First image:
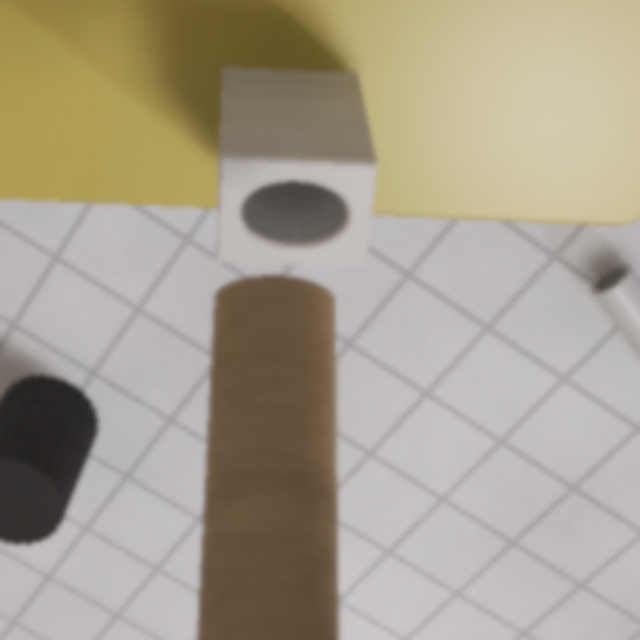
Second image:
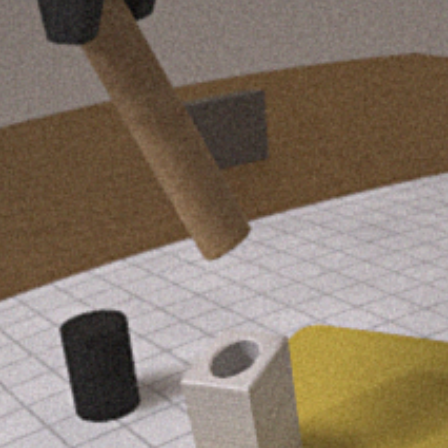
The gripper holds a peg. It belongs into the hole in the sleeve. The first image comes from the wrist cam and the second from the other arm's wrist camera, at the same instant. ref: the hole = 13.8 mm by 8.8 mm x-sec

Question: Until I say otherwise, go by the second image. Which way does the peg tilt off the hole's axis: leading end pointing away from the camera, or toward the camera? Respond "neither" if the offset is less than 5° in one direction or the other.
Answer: Toward
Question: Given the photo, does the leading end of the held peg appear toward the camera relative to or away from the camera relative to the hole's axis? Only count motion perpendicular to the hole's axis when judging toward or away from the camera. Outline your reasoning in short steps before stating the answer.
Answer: The second image: leading end at [229, 244], hole at [235, 356]
The first image: leading end at [274, 296], hole at [294, 214]
Let g be the gap along the axis, d the offset away from the second image's camera, and s the offset to the right in the second image
s ≈ 2.4 mm
In the second image it looks 20.9 mm out along the axis: 0.84 g + 0.54 d = 20.9
In the first image it looks -2.8 mm across the axis (right is positive): -0.93 d - 0.37 s = -2.8
Solving: g = 23.6 mm, d = 2.1 mm
So: Away
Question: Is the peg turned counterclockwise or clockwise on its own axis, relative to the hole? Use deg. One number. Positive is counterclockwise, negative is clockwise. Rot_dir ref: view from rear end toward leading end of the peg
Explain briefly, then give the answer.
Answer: Across its leading end, its midline runs from [213, 250] to [245, 238]
Matched to the hole, that would run from [213, 250] to [245, 239]
So it's rolled about 2° counterclockwise
So: 2
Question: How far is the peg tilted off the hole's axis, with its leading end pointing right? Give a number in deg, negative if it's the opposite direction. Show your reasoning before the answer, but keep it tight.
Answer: Leading end at [229, 244]
30 mm back along its center line: [149, 105]
If it were straight, that would be at [204, 91]
The difference has a component of 57.1 px left
At about 5.85 px/mm, that's 57.1 / 5.85 = 9.8 mm
Its rear end leans asin(9.8 / 30) = 19° that way, so its leading end points right
So: 19
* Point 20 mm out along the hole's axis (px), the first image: [300, 291]
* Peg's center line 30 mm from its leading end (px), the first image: [270, 534]
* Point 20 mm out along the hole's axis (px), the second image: [219, 268]
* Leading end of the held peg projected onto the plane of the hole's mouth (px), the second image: [246, 349]
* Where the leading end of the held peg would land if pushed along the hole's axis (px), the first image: [270, 205]
